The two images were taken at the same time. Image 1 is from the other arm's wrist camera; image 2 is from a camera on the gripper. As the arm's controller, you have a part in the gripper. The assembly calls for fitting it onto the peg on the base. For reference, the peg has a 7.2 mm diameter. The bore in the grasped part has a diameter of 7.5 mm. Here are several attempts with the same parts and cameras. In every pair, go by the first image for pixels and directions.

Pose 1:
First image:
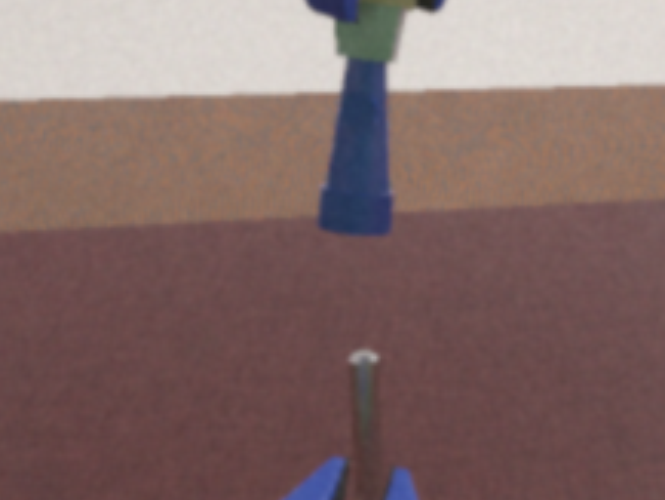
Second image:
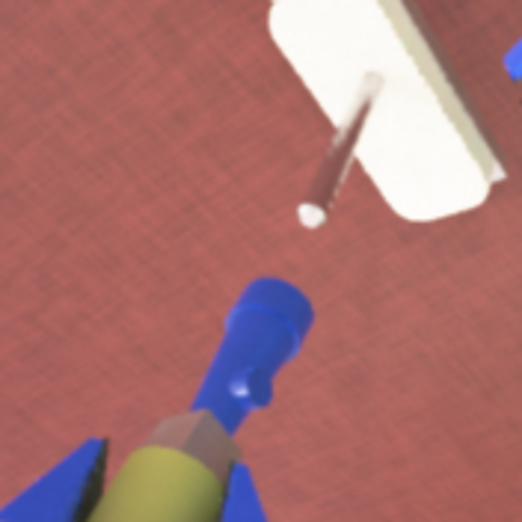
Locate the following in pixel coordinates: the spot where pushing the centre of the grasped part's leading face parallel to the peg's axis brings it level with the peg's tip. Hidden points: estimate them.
(361, 356)
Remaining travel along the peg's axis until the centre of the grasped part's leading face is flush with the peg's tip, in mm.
30.7 mm

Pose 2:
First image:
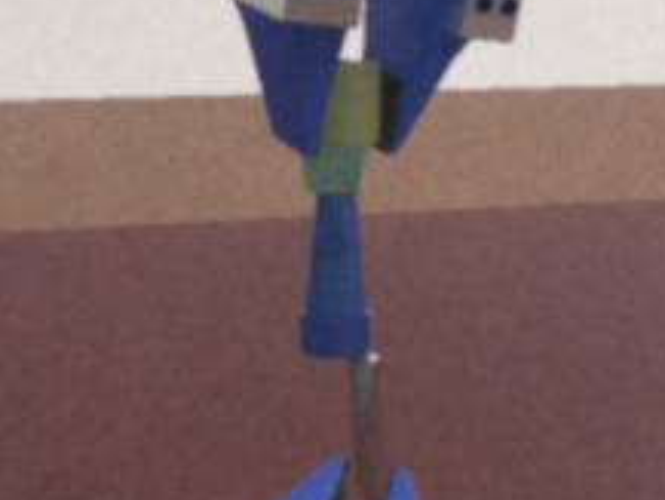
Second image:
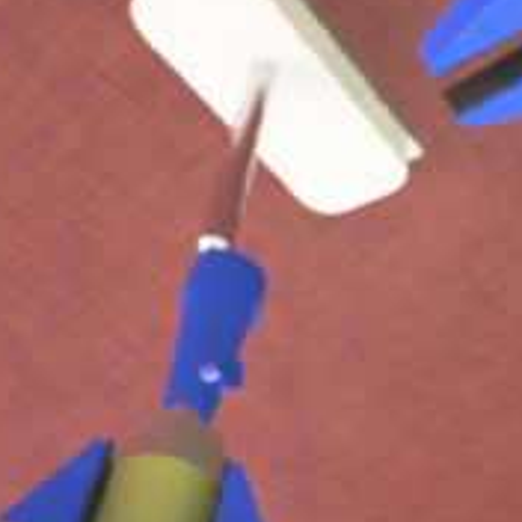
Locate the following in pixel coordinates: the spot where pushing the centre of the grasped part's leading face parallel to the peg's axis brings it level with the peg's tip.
(335, 353)
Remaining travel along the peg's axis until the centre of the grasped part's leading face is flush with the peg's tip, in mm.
0.7 mm

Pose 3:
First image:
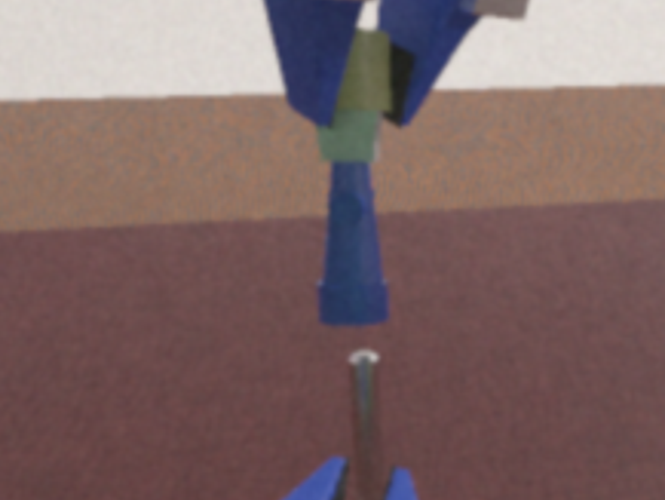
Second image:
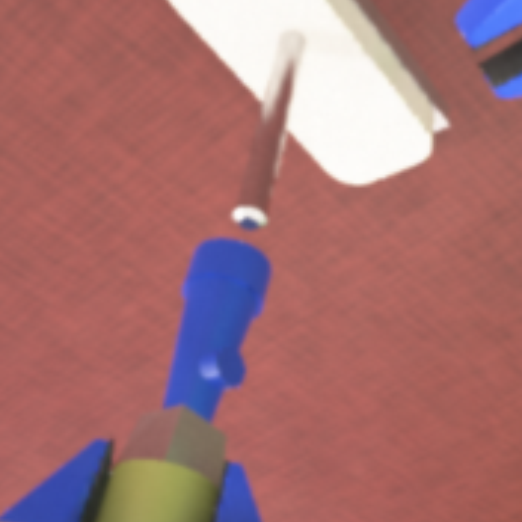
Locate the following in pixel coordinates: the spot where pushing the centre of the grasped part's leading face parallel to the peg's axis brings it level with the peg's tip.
(355, 349)
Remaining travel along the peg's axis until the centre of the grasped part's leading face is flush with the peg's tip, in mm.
7.3 mm

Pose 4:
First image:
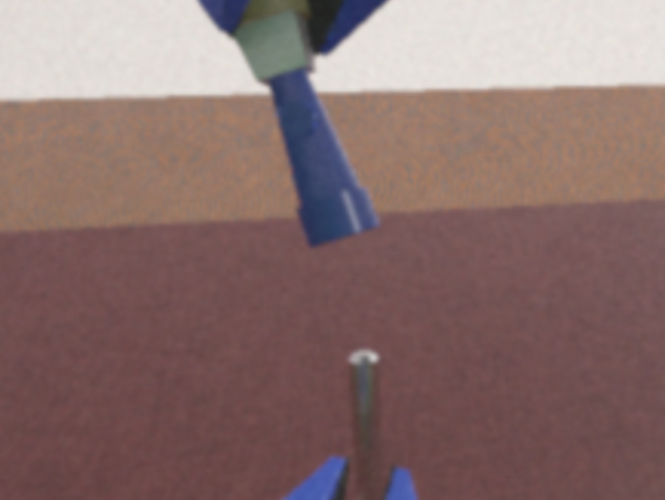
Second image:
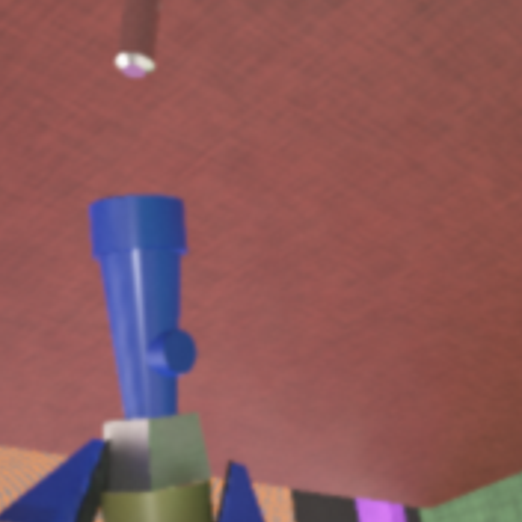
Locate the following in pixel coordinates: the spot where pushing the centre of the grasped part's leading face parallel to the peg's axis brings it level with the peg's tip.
(352, 357)
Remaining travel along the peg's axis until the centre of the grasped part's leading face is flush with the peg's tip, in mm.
28.9 mm
